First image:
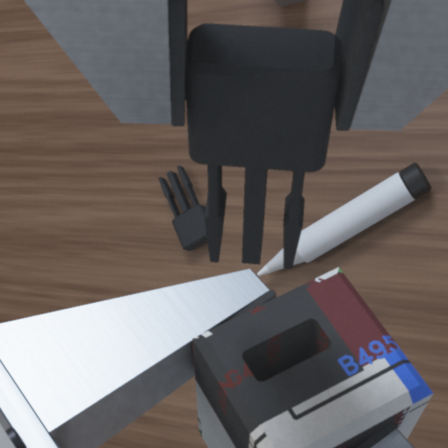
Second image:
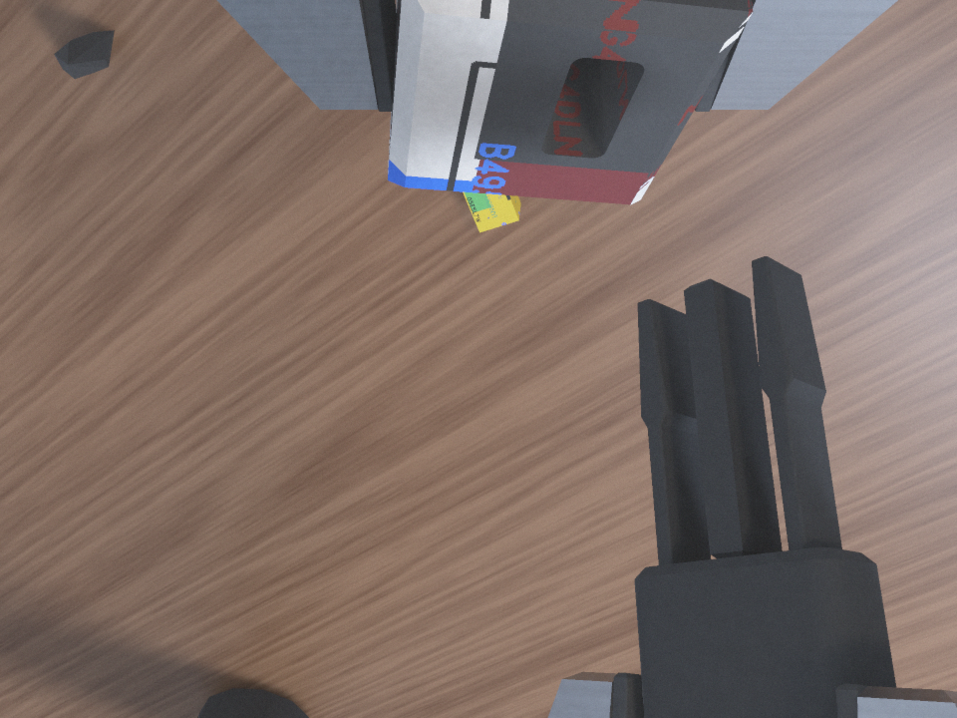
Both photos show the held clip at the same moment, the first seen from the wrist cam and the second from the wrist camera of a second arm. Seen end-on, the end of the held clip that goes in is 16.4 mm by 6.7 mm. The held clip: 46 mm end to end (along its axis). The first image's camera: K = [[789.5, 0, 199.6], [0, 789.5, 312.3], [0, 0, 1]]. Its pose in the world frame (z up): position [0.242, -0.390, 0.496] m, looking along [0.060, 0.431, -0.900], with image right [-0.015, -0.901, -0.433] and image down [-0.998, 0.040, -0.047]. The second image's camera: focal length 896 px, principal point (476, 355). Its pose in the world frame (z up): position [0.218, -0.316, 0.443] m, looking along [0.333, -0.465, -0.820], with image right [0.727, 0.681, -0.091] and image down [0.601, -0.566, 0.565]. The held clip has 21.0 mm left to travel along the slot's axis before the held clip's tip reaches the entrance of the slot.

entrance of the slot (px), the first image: (286, 349)
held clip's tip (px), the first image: (252, 250)
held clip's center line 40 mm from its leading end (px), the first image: (261, 78)
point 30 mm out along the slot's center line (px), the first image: (299, 266)
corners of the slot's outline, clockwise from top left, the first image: (239, 353), (313, 316), (334, 345), (258, 384)
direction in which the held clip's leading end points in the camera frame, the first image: [0.03, 0.52, 0.86]
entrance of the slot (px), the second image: (589, 112)
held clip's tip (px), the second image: (716, 290)
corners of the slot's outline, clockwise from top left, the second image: (573, 56), (648, 63), (602, 159), (539, 153)
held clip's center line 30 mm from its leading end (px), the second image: (752, 603)
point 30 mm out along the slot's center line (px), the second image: (600, 375)
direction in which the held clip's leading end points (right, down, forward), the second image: [-0.01, -0.94, 0.34]
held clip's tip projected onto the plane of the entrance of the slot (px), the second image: (700, 111)
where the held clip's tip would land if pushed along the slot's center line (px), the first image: (249, 308)
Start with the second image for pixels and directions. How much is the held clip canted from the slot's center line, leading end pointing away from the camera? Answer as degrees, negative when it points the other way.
-1
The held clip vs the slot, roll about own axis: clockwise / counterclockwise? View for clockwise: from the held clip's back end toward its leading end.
clockwise
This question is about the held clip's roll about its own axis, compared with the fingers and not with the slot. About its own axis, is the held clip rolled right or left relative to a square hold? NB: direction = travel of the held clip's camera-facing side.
right
